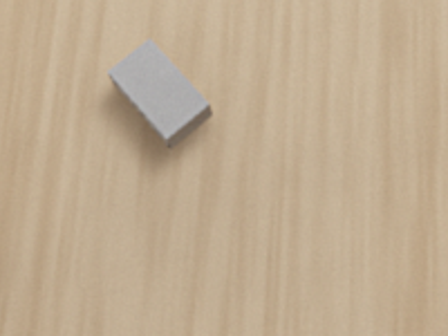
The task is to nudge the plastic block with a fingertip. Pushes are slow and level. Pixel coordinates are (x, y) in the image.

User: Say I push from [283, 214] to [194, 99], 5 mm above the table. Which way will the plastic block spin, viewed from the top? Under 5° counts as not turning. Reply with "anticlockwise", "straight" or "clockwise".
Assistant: anticlockwise

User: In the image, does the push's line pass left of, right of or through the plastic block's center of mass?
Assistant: Right of it

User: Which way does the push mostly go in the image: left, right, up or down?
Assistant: up
